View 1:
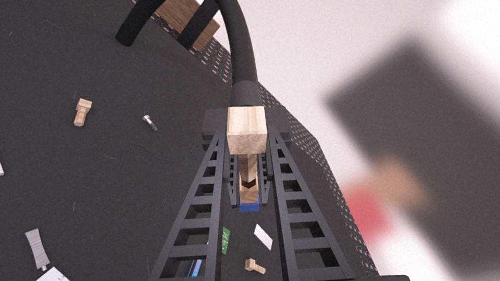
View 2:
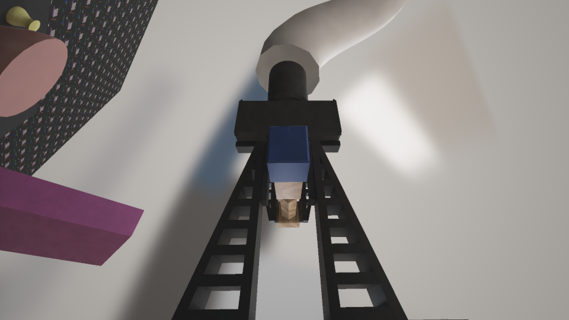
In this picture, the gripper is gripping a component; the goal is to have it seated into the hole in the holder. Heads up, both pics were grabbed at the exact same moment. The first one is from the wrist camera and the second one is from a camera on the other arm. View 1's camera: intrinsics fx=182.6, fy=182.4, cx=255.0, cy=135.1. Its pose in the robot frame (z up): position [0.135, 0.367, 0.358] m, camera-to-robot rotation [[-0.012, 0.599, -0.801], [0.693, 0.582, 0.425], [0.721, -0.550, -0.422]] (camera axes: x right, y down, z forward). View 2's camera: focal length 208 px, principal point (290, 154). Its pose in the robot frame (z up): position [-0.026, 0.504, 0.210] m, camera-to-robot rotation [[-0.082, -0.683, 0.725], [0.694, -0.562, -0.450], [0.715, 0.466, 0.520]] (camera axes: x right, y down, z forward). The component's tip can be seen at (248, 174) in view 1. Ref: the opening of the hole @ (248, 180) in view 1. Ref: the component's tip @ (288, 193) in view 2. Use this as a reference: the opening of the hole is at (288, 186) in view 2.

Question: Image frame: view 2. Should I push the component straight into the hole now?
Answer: Yes. It's lined up and straight, so push it straight in.
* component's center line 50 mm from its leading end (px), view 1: (246, 124)
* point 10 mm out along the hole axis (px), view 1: (248, 174)
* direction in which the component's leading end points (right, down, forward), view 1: [-0.02, 0.62, 0.78]
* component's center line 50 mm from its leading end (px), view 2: (288, 216)
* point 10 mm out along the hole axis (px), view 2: (288, 193)
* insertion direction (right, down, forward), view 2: [0.01, -0.53, -0.85]
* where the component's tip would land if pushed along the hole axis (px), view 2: (288, 186)
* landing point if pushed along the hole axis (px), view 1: (248, 180)
